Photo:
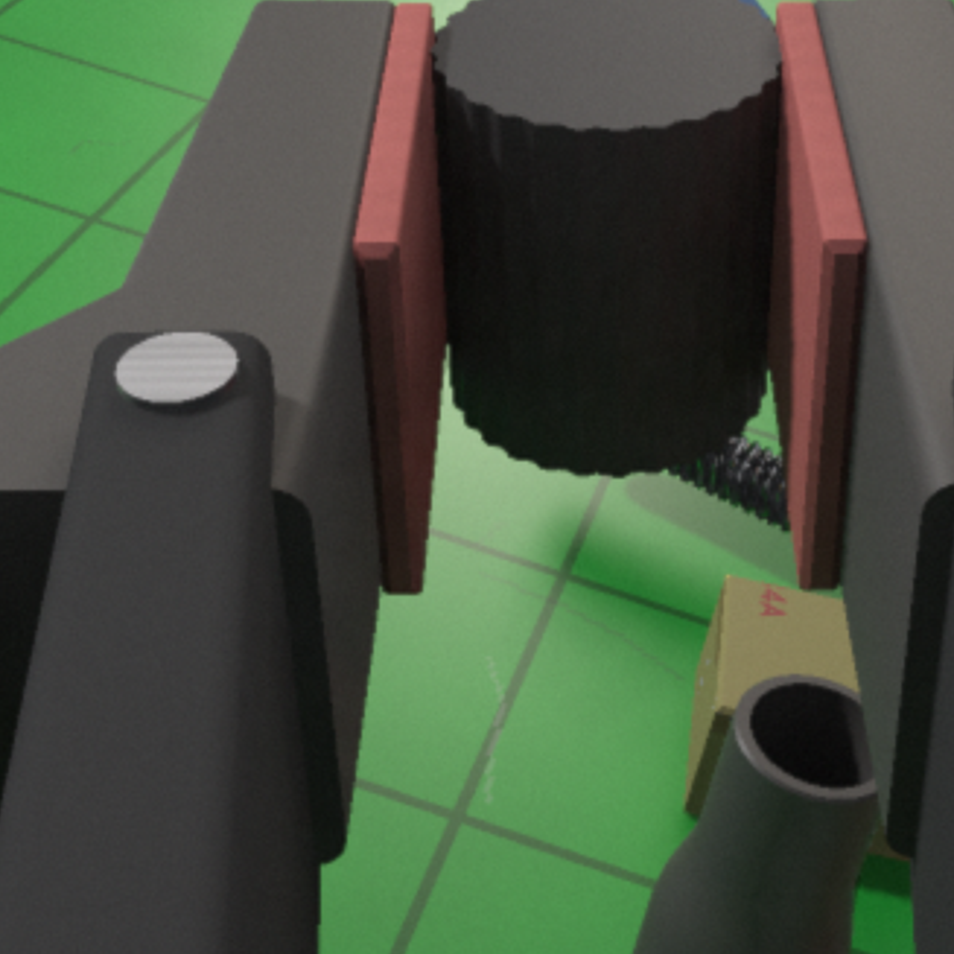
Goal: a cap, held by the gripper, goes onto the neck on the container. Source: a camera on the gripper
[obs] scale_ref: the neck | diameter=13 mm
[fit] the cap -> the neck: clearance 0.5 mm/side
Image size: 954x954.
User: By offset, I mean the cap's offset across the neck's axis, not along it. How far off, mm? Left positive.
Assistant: 20.5 mm

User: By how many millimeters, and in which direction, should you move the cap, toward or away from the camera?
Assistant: 12.8 mm away from the camera

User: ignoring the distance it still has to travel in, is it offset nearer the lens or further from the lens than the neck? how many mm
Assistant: nearer the lens, 12.8 mm

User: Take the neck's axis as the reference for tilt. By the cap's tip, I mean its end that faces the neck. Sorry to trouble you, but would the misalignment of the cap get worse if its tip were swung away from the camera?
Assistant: Yes

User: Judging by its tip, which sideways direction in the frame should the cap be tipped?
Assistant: Left

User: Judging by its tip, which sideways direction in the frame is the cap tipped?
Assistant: Right
